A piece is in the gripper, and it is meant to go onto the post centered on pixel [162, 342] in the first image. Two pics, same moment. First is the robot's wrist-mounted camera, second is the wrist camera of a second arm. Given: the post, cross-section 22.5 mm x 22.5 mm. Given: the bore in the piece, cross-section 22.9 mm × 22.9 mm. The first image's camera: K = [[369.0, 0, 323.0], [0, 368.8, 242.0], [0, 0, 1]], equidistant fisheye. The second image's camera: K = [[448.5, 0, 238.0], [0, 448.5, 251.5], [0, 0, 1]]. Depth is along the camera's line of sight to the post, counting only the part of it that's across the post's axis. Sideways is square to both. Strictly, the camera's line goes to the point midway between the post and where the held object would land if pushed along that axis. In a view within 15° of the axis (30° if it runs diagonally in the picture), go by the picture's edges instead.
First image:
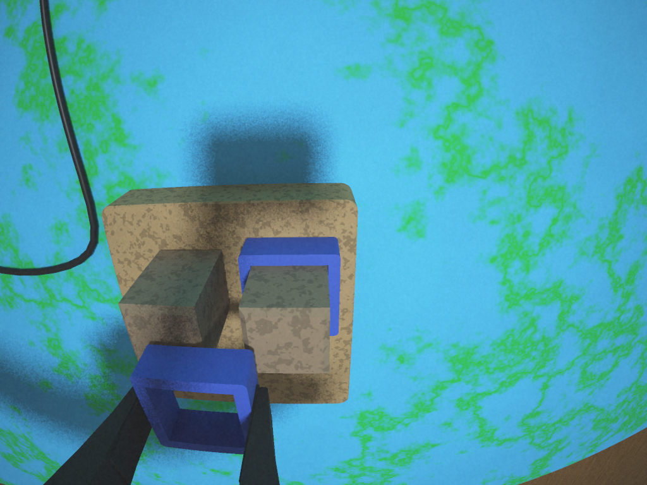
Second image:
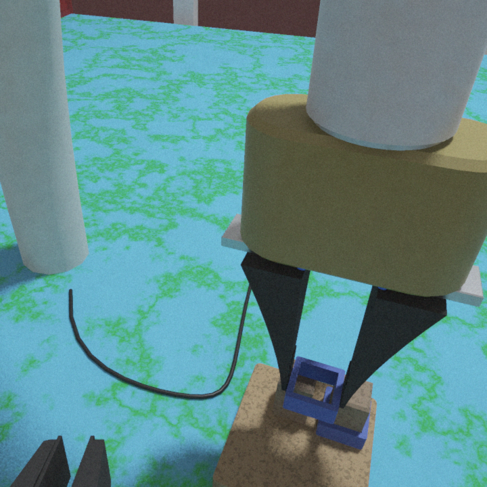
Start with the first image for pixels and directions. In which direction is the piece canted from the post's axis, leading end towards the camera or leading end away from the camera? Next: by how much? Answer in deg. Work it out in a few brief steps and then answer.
If it were straight, the piece would be seen about 50° from end-on
It's seen about 50° from end-on
Its back end leans 50 - 50 = 0°
=> 0°
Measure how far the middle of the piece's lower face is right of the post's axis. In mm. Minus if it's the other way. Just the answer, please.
16.2
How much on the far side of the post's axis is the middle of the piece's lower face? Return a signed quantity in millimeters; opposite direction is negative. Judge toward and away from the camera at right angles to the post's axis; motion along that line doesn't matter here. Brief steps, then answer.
The first image: leading end at (207, 386), post at (162, 342)
The second image: leading end at (312, 395), post at (299, 373)
Let g be the gap along the axis, d the offset away from the first image's camera, and s the offset to the right in the first image
s ≈ 16.2 mm
In the first image it looks 5.2 mm out along the axis: 0.72 g + 0.69 d - 0.07 s = 5.2
In the second image it looks -10.1 mm out along the axis: 0.62 g - 0.68 d - 0.39 s = -10.1
Solving: g = 1.9 mm, d = 7.2 mm
=> 7.2
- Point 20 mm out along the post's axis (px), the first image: (136, 396)
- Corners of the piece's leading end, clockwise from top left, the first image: (145, 343), (253, 348), (265, 421), (172, 414)
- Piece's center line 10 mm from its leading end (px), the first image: (199, 412)
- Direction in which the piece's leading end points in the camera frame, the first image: [-0.02, -0.42, 0.91]
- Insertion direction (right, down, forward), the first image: [-0.02, -0.42, 0.91]
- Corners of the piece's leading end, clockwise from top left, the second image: (293, 368), (341, 383), (333, 425), (282, 408)
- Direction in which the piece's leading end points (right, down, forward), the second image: [-0.06, 0.79, 0.61]
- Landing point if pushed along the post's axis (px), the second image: (312, 397)
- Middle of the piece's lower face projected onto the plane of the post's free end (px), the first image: (208, 381)
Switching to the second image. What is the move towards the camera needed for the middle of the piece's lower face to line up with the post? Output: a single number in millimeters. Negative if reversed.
-14.1
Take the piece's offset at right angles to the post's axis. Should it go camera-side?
No.
